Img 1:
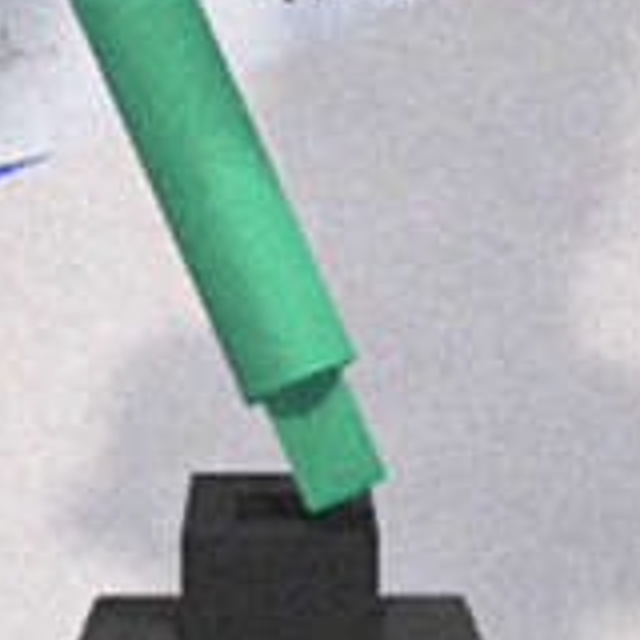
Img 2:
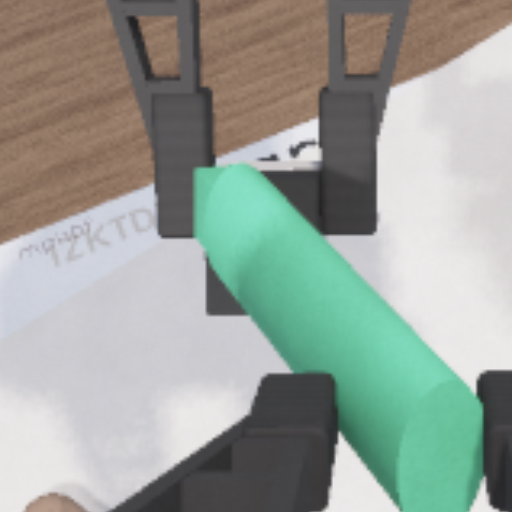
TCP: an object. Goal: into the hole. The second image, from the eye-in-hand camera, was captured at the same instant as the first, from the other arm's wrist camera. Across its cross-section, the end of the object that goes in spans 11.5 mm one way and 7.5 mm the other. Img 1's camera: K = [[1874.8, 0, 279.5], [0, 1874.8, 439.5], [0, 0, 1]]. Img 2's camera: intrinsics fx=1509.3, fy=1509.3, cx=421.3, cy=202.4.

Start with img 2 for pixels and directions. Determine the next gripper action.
Tilt the object's back end 24° left and 13° toward the top of the picture, pivoting on its tip. Shift the object 6 mm right and 8 mm toward the bottom of the picture. Then push it straight in.

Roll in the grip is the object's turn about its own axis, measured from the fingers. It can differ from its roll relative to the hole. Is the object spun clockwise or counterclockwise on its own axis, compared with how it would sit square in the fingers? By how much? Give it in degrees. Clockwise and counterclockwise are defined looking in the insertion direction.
3° clockwise
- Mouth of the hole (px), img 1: (279, 502)
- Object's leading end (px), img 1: (350, 493)
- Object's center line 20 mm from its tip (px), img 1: (262, 291)
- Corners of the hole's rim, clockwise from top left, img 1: (239, 485), (320, 485), (323, 519), (236, 519)
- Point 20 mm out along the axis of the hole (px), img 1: (279, 294)
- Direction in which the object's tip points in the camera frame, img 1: [0.40, 0.92, -0.02]
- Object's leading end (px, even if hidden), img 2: (217, 199)
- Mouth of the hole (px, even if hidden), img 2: (261, 247)
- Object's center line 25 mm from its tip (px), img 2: (270, 260)
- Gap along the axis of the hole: 3 mm
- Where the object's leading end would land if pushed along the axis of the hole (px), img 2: (219, 196)
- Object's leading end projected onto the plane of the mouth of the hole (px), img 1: (350, 526)
